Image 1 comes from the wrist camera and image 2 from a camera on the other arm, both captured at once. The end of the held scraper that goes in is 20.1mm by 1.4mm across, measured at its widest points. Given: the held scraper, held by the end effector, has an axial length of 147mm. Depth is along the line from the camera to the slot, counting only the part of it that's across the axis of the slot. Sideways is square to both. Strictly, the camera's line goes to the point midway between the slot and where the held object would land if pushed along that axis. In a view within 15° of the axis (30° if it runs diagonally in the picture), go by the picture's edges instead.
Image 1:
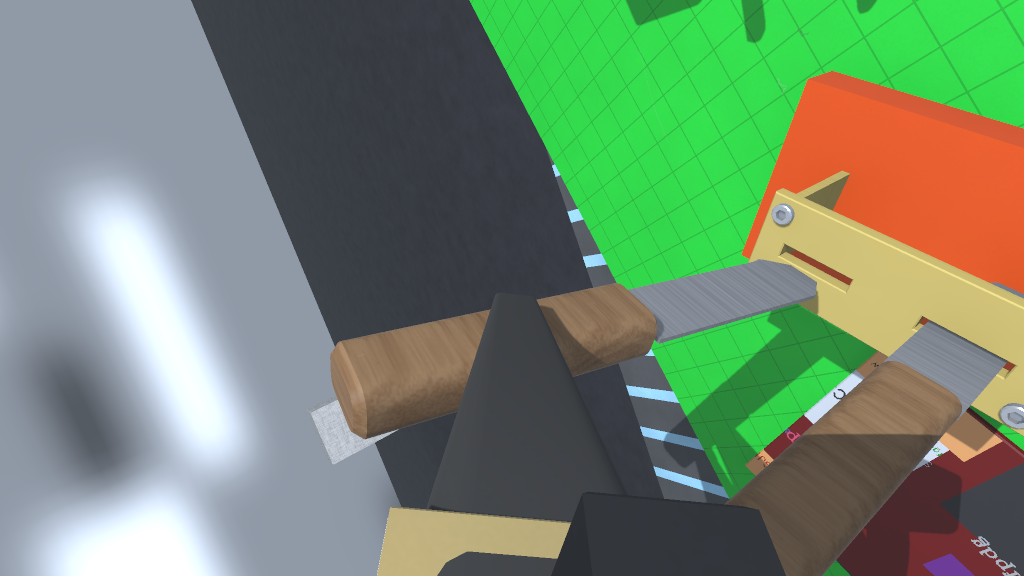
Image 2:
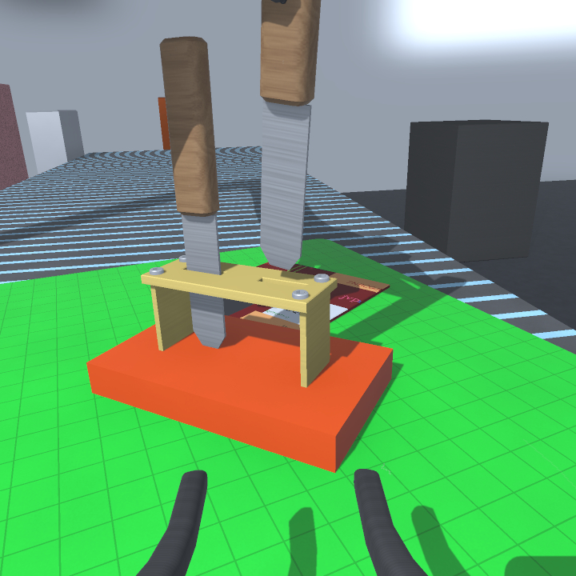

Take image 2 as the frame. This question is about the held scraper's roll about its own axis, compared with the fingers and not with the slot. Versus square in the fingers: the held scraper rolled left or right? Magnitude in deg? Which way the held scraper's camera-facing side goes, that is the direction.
0.0°

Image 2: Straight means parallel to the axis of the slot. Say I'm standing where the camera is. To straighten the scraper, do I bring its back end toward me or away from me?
Away

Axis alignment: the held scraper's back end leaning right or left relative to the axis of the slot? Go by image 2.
right
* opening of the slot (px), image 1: x=813, y=267
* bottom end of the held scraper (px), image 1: x=803, y=274
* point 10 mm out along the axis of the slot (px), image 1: x=796, y=278
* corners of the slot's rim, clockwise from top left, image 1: x=783, y=244, x=851, y=280, x=845, y=292, x=778, y=256
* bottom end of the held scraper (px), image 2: x=279, y=267
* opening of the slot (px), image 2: x=281, y=282
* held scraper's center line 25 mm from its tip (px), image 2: x=281, y=215
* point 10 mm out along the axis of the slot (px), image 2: x=281, y=261
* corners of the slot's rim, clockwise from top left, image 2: x=257, y=280, x=262, y=277, x=307, y=284, x=302, y=287
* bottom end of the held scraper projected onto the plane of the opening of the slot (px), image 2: x=280, y=282
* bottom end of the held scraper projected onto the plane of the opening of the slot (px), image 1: x=815, y=266
